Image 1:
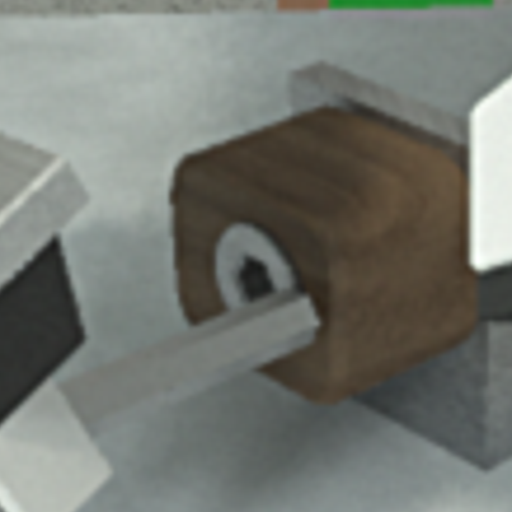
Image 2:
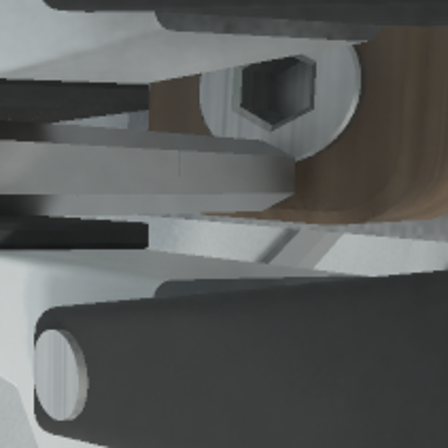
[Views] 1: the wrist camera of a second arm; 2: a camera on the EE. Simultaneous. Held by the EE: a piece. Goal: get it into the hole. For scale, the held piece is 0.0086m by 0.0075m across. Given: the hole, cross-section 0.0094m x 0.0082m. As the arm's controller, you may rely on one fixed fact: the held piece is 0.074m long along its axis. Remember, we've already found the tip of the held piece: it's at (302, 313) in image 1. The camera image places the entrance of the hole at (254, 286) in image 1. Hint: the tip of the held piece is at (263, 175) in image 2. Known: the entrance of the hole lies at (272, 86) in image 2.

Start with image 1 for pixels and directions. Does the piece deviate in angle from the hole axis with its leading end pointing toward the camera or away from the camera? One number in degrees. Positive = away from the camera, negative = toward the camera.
0

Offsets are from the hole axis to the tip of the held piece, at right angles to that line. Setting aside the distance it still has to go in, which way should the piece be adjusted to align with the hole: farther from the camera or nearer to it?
Farther

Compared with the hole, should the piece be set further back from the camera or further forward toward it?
Further back
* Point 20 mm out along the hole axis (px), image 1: (146, 331)
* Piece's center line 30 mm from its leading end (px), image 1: (134, 385)
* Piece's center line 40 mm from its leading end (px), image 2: (71, 170)
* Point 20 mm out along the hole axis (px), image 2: (189, 72)
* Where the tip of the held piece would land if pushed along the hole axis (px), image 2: (264, 175)
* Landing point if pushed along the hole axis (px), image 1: (302, 313)
